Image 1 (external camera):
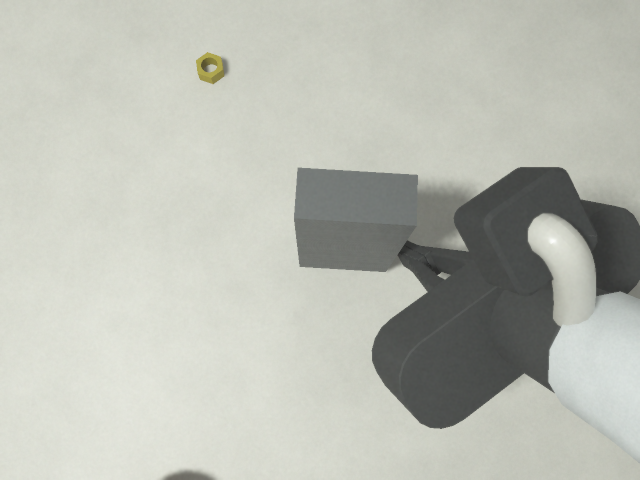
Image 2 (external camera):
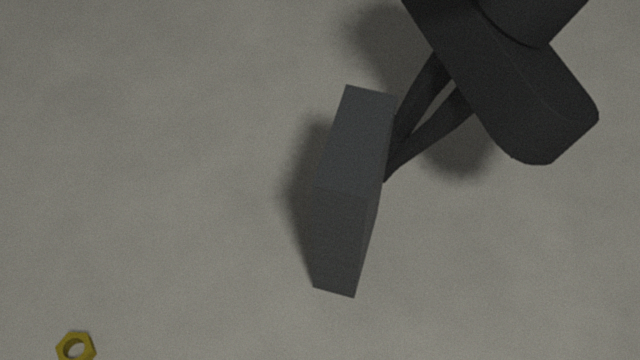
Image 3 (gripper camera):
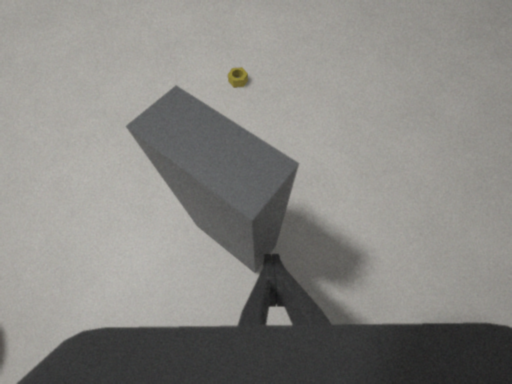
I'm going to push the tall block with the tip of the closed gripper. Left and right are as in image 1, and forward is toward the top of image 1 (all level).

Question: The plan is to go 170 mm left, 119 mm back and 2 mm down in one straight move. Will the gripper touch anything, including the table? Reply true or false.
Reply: true
